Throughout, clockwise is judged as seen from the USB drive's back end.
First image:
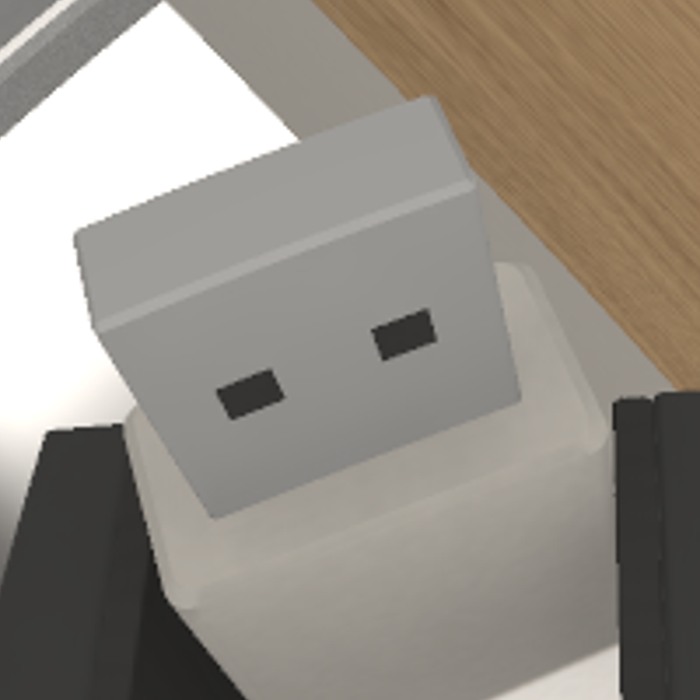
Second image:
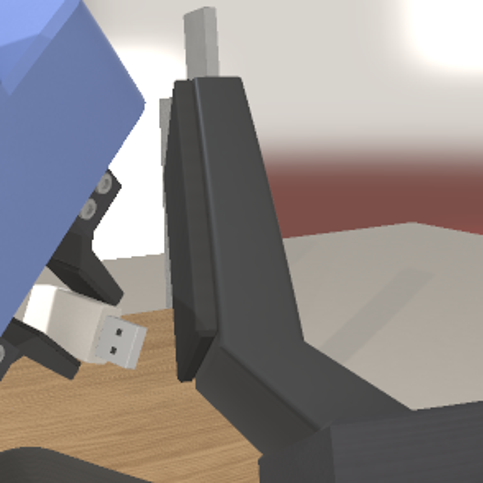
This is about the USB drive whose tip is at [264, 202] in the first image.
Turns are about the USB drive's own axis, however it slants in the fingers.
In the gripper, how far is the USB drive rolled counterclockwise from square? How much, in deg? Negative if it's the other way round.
-20
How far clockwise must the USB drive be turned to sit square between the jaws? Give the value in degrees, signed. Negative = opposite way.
-20
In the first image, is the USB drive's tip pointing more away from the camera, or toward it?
toward
